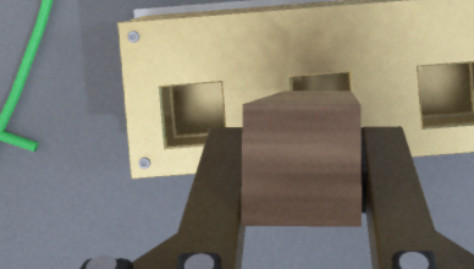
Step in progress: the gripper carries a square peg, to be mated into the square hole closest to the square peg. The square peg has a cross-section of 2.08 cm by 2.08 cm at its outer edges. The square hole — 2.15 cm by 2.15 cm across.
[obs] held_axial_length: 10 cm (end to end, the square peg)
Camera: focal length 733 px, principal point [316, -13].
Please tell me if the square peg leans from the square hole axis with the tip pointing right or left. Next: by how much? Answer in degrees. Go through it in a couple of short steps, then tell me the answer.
Tip at [317, 124]
50 mm back along its center line: [311, 139]
If it were straight, that would be at [316, 169]
The difference has a component of 4.9 px left
At about 4.14 px/mm, that's 4.9 / 4.14 = 1.2 mm
Its rear end leans asin(1.2 / 50) = 1° that way, so its tip points right
Final answer: 1° right
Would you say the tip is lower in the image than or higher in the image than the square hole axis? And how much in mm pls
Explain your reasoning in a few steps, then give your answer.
Tip at [317, 124], square hole at [321, 105]
Gap along the axis ≈ 32.1 mm
Pushed straight in, it lands at [318, 105]
Its miss has a component of 0.2 px down in the image
Scale that way ≈ 2.82 px/mm
Offset = 0.2 / 2.82 = 0.1 mm
Final answer: 0.1 mm lower
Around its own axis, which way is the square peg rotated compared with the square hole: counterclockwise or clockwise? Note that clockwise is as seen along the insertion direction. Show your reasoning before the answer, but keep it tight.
Across its tip, its midline runs from [284, 124] to [351, 124]
Matched to the square hole, that would run from [284, 127] to [351, 122]
So it's rolled about 4° clockwise
Final answer: Clockwise
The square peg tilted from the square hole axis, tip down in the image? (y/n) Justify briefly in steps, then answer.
Tip at [317, 124]
50 mm back along its center line: [311, 139]
If it were straight, that would be at [316, 169]
The difference has a component of 29.3 px up in the image
At about 4.12 px/mm, that's 29.3 / 4.12 = 7.1 mm
Its rear end leans asin(7.1 / 50) = 8° that way, so its tip points down in the image
Final answer: Yes
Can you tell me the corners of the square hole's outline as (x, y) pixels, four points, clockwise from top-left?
[289, 77], [349, 72], [354, 132], [294, 137]
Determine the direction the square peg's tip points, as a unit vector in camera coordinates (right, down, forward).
[0.03, 0.12, 0.99]
